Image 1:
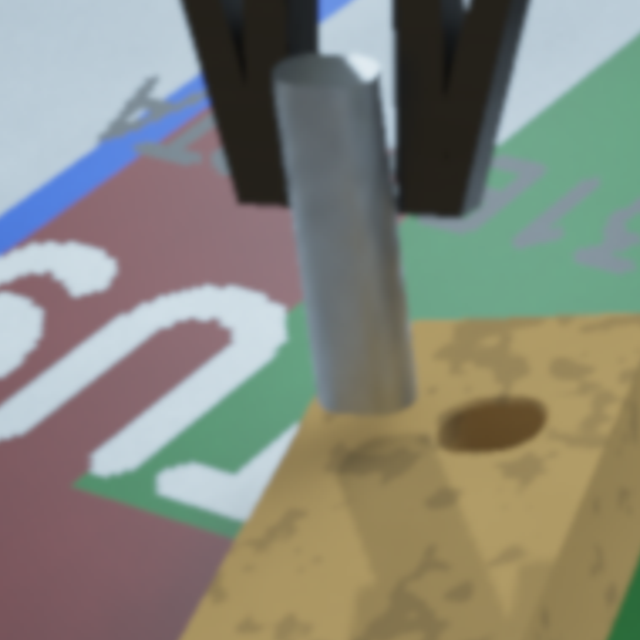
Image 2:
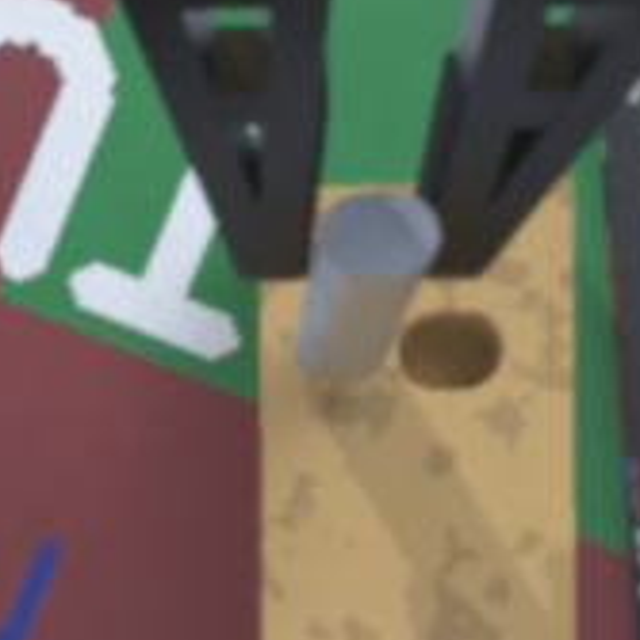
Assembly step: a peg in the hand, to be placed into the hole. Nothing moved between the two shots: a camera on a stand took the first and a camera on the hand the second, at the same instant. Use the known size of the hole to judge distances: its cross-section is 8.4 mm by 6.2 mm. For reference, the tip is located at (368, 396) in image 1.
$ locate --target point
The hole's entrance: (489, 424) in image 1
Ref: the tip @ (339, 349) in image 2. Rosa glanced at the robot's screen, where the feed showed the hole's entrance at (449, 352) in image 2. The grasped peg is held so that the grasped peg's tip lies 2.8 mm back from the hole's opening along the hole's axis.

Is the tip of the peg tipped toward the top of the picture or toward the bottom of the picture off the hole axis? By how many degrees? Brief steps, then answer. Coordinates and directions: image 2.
Tip at (339, 349)
20 mm back along its center line: (366, 269)
If it were straight, that would be at (331, 302)
The difference has a component of 33.4 px toward the top of the picture
At about 14.74 px/mm, that's 33.4 / 14.74 = 2.3 mm
Its top leans asin(2.3 / 20) = 7° that way, so its tip points toward the bottom of the picture
Answer: down, 7°
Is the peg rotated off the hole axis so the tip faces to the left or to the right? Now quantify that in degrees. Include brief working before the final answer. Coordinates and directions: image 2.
Tip at (339, 349)
20 mm back along its center line: (366, 269)
If it were straight, that would be at (331, 302)
The difference has a component of 35.1 px to the right
At about 14.88 px/mm, that's 35.1 / 14.88 = 2.4 mm
Its top leans asin(2.4 / 20) = 7° that way, so its tip points to the left
Answer: left, 7°
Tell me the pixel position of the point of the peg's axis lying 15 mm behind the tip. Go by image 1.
(345, 218)
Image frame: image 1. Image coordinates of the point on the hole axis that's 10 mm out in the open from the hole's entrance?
(456, 315)
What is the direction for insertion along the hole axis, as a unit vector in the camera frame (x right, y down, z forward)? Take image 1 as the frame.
[0.14, 0.82, 0.56]
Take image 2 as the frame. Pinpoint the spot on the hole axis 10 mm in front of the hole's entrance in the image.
(456, 332)
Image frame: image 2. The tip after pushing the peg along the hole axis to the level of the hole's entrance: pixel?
(340, 354)
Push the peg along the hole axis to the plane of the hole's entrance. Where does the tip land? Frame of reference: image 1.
(378, 427)
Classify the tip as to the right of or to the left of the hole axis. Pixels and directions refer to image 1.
left
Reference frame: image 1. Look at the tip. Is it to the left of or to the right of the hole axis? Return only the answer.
left
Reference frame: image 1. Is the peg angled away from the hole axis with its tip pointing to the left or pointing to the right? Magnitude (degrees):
left, 9°
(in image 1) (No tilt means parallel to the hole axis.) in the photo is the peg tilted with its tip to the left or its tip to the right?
left
